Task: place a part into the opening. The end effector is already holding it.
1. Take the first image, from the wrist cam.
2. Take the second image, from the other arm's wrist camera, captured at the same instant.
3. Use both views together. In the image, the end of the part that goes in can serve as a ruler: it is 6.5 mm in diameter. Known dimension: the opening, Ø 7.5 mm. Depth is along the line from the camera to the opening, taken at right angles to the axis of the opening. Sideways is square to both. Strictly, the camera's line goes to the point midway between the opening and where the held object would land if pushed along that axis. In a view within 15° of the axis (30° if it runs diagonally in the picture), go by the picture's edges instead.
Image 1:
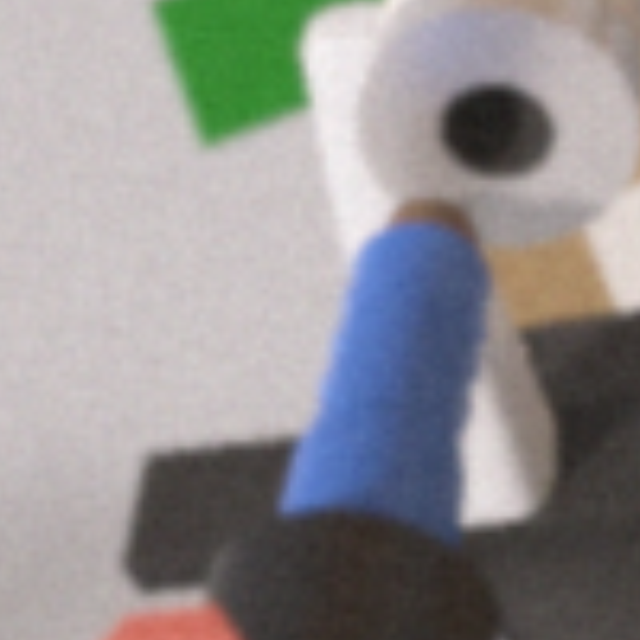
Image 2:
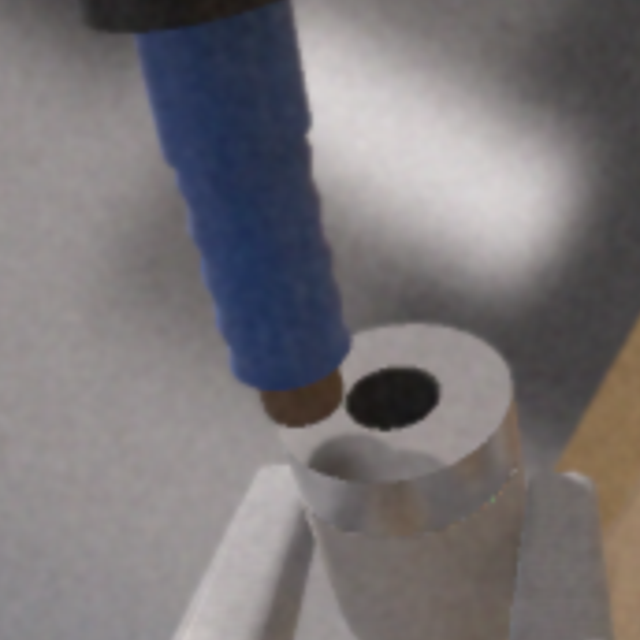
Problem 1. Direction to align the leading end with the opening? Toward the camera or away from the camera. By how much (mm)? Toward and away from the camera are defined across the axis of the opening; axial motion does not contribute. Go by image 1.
6.7 mm toward
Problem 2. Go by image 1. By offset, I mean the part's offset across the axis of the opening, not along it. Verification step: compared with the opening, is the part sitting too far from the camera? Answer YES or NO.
YES
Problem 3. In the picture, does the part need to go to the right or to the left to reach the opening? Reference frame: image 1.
It needs to go to the right.
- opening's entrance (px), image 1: (497, 132)
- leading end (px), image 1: (432, 233)
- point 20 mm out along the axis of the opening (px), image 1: (459, 326)
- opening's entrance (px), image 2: (393, 397)
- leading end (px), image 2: (304, 400)
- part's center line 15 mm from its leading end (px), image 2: (260, 234)
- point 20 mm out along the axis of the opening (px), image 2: (348, 181)
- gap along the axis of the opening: 3.7 mm
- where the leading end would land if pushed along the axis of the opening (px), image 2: (315, 436)
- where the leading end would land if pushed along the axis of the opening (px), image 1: (439, 200)
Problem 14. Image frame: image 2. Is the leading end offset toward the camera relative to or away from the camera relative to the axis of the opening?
toward
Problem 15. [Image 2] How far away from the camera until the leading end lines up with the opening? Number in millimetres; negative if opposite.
2.3
